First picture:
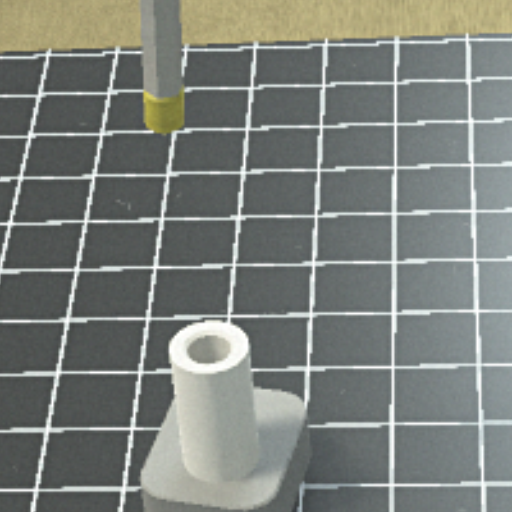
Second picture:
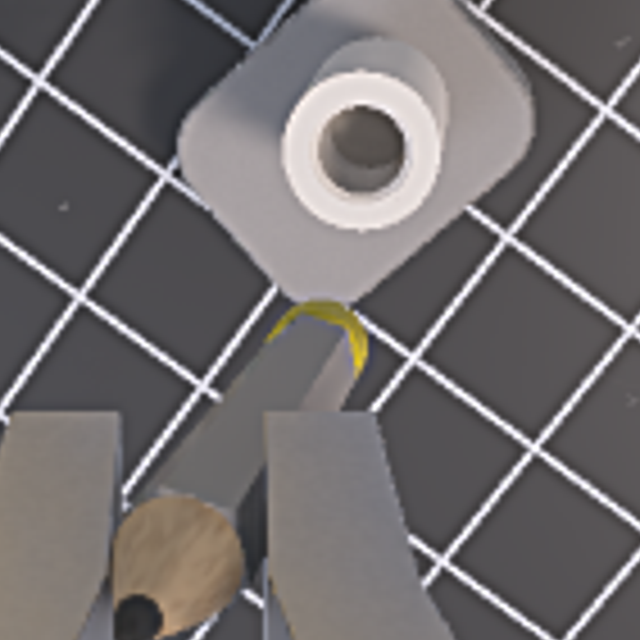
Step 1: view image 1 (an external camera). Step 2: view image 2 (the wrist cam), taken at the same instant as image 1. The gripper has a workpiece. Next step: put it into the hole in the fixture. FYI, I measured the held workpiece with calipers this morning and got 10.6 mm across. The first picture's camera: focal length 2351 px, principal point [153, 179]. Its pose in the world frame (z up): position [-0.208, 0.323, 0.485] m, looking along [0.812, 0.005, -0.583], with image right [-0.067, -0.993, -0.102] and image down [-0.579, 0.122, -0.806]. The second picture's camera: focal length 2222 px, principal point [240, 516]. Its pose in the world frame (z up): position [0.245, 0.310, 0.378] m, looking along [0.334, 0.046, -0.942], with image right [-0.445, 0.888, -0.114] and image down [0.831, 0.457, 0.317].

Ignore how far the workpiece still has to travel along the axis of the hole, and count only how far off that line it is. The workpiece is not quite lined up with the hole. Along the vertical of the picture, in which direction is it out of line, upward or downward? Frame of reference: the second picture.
Downward
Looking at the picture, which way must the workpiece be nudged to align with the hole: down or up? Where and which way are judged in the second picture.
Up
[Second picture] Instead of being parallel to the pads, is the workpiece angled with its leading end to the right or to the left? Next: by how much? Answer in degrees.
8° right
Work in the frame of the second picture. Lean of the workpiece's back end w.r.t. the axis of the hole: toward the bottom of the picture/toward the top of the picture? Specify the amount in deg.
6° up
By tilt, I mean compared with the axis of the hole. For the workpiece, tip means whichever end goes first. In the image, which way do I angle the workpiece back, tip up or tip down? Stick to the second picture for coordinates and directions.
Tip up
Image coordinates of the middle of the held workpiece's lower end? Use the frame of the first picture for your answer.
[164, 123]
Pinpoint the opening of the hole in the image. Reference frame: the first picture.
[208, 346]
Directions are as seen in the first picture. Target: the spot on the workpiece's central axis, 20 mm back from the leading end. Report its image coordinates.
[162, 64]
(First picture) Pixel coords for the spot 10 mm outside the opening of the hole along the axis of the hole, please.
[205, 319]
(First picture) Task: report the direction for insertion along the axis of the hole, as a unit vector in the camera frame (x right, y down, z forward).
[0.10, 0.81, 0.58]
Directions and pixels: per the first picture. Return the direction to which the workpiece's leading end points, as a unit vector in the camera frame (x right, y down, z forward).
[0.03, 0.76, 0.65]
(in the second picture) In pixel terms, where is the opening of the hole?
[361, 151]
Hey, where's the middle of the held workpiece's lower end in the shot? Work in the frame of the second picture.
[321, 344]
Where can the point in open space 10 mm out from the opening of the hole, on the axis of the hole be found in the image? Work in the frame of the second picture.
[356, 163]
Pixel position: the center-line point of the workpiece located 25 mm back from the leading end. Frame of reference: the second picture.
[298, 378]
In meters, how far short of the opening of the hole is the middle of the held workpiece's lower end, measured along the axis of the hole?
0.0709 m
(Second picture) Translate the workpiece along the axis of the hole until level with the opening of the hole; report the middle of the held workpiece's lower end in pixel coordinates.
[361, 223]
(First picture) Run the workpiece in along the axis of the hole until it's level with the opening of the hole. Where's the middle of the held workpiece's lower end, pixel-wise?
[189, 328]
